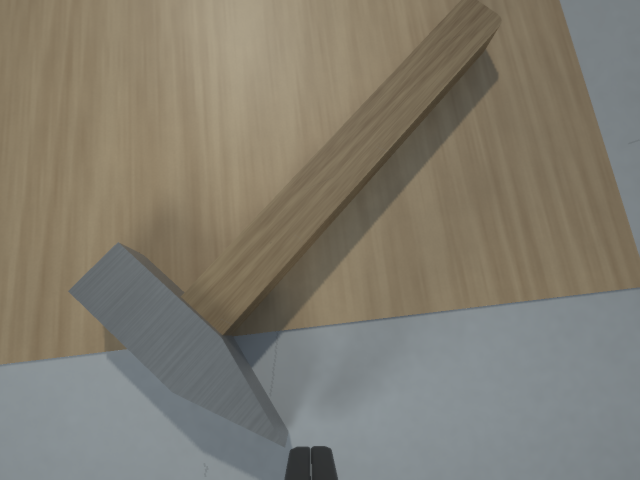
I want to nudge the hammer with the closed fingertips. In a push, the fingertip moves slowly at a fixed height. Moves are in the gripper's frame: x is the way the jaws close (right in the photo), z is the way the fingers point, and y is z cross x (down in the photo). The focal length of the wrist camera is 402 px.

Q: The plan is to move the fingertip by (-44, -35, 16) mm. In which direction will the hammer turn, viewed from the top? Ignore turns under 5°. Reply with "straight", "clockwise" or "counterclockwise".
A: clockwise

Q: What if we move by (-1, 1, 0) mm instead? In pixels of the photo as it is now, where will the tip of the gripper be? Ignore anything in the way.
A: (308, 456)
